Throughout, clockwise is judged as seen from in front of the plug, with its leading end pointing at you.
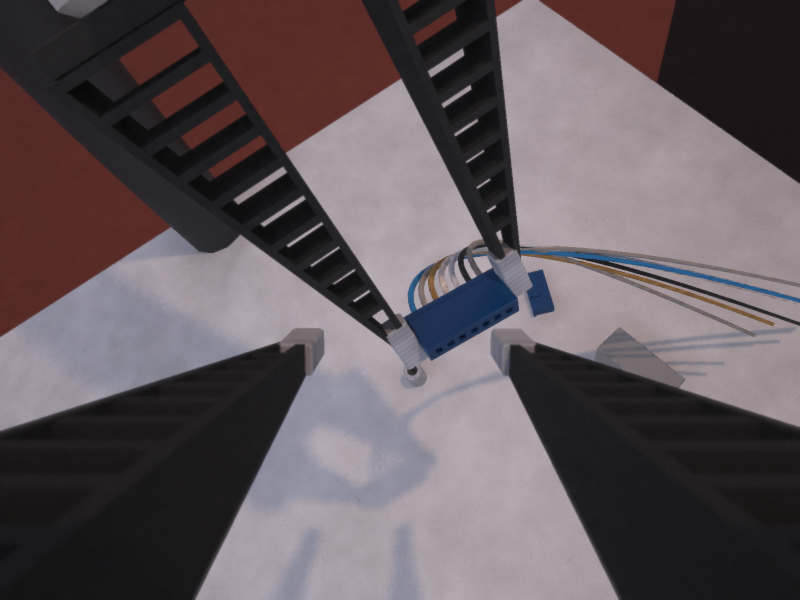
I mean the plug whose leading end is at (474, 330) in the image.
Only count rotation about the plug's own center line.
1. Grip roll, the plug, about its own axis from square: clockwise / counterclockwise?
Clockwise
